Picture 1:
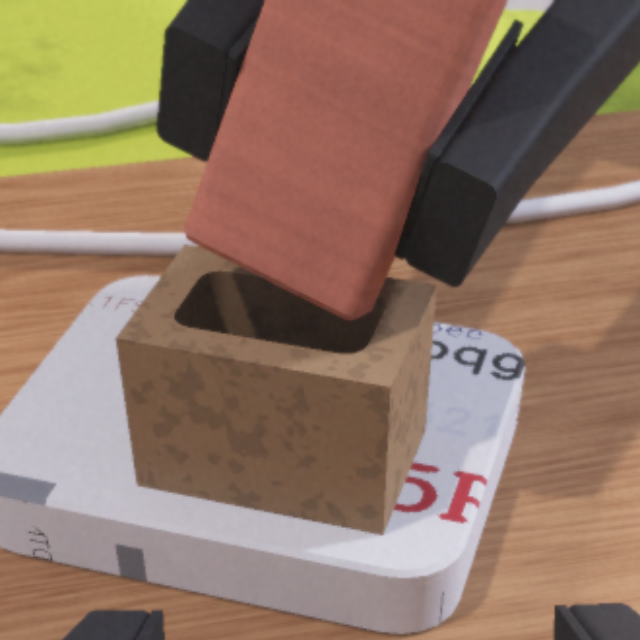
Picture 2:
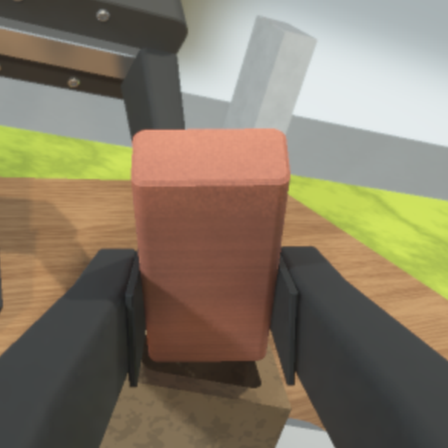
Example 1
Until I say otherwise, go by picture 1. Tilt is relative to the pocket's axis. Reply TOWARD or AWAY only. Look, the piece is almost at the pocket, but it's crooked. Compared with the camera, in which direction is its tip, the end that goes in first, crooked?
TOWARD
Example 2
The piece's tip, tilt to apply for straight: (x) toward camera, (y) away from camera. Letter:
y
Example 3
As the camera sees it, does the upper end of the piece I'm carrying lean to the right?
Yes
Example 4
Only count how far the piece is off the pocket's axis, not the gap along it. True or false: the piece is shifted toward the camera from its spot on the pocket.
True
